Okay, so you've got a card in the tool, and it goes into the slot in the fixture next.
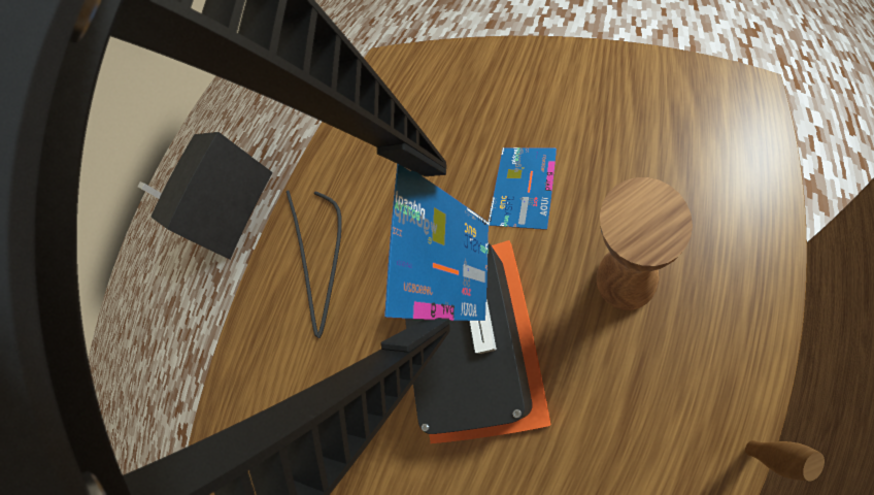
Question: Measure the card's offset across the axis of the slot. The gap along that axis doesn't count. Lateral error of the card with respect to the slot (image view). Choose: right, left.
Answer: Right
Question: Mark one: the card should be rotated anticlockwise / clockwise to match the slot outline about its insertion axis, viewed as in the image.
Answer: anticlockwise
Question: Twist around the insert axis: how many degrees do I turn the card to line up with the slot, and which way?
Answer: 17°, counterclockwise
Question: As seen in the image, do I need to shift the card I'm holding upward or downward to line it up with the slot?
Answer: downward
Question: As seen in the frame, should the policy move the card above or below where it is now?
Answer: Below
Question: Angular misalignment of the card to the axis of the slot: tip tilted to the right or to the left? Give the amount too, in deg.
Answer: 7° right
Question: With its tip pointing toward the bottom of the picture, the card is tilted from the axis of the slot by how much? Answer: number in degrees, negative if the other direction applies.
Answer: -10
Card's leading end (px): (486, 270)
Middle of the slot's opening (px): (475, 303)
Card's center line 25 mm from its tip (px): (467, 263)
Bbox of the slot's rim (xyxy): [468, 268, 483, 341]
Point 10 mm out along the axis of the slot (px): (471, 300)
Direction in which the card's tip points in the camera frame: [0.47, 0.18, 0.86]
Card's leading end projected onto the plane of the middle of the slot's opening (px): (505, 293)
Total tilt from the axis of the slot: 12°
